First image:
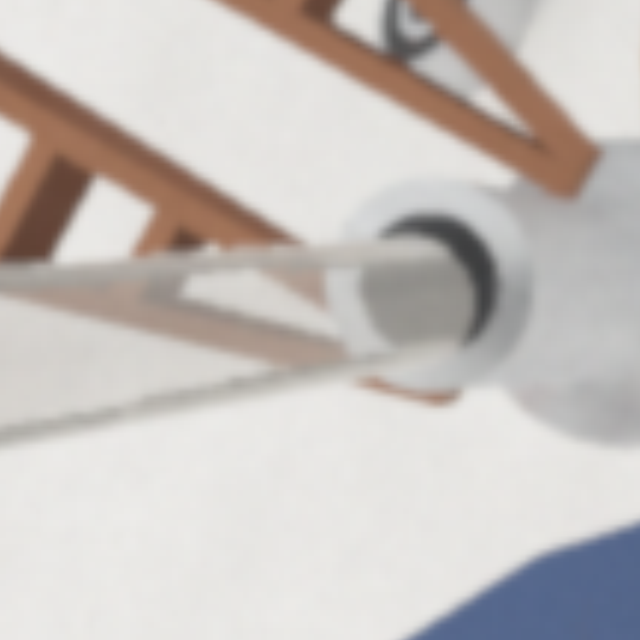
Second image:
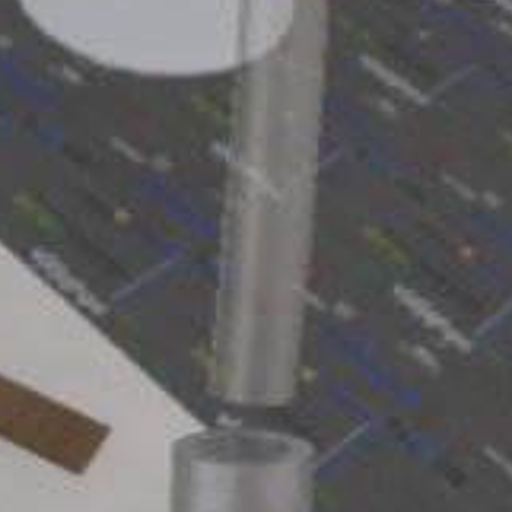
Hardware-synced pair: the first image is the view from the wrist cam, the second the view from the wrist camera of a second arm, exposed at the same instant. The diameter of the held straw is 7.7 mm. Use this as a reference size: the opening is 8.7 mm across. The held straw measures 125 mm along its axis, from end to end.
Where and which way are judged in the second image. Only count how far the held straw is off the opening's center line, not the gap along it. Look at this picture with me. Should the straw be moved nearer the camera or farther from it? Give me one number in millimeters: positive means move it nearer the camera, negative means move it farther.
+1.0 mm
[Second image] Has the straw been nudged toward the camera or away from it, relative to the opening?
Away from it
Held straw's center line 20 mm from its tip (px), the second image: [272, 172]
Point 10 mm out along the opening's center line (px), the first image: [376, 281]
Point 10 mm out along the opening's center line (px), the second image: [245, 336]
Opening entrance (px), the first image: [428, 284]
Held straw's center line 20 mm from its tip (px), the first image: [273, 321]
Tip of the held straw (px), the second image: [250, 395]
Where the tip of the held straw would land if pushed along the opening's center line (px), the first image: [433, 303]
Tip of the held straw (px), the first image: [411, 302]
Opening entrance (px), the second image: [242, 446]
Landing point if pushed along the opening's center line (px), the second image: [249, 444]
